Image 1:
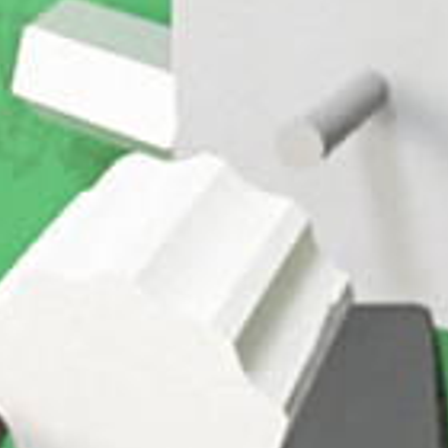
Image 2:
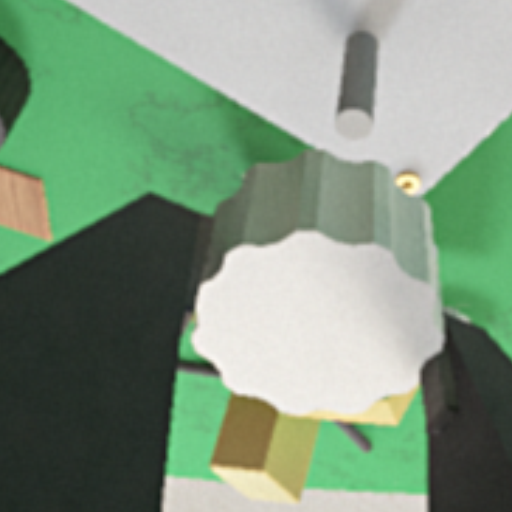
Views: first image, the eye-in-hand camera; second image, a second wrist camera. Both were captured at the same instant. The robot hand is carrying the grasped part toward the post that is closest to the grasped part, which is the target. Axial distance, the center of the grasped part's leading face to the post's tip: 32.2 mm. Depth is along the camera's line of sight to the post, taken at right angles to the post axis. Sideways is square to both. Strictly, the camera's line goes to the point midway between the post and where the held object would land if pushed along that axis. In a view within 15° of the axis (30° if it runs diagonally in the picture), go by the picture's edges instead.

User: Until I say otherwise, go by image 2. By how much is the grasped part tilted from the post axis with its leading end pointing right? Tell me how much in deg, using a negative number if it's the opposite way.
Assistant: -2
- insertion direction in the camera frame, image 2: [0.10, -0.61, 0.79]
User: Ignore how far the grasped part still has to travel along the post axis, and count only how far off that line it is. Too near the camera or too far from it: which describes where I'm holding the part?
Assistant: Too near the camera.
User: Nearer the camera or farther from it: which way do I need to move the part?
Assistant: Farther from it.
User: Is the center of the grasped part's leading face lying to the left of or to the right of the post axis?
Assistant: left
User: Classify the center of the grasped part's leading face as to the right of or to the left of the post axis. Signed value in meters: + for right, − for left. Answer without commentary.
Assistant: -0.0025
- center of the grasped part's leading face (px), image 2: [322, 245]
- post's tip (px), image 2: [353, 125]
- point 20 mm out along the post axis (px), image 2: [344, 209]
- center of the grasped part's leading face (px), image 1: [206, 298]
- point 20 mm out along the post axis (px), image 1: [222, 212]
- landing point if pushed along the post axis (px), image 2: [341, 101]
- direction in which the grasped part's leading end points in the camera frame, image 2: [0.05, -0.49, 0.87]
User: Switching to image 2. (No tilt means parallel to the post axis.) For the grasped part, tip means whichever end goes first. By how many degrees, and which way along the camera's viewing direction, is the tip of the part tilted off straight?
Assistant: 8° away from the camera
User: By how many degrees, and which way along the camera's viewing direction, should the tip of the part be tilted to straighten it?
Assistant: 8° toward the camera
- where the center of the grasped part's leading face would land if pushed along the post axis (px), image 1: [332, 173]
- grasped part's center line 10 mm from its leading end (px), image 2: [318, 293]
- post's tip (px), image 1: [298, 146]
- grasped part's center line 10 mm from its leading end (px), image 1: [162, 367]
